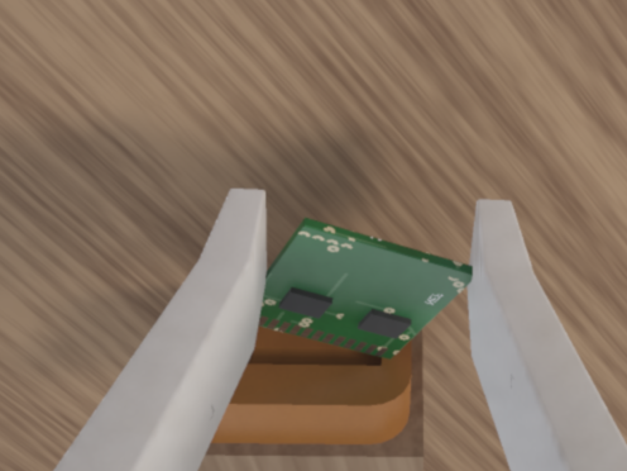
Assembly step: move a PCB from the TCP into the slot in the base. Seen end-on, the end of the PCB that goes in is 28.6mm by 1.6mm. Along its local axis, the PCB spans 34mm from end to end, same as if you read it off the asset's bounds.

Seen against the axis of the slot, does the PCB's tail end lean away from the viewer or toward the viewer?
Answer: Toward

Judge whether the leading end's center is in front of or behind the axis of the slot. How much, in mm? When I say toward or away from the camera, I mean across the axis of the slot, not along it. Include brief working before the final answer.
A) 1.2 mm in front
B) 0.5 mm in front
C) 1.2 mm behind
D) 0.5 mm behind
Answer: Leading end at (315, 336), slot at (294, 355)
Gap along the axis ≈ 5.7 mm
Pushed straight in, it lands at (315, 359)
Its miss has a component of 5.0 px toward the viewer
Scale that way ≈ 4.33 px/mm
Offset = 5.0 / 4.33 = 1.2 mm
Answer: A

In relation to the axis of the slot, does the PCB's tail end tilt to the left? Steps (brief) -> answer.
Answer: Leading end at (315, 336)
30 mm back along its center line: (382, 259)
If it were straight, that would be at (312, 201)
The difference has a component of 66.2 px to the right
At about 6.4 px/mm, that's 66.2 / 6.4 = 10.3 mm
Its tail end leans asin(10.3 / 30) = 20° that way, so its leading end points to the left
Answer: No
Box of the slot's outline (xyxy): [204, 346, 381, 365]
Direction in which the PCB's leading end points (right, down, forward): [-0.43, 0.58, 0.69]
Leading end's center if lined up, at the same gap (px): (293, 332)
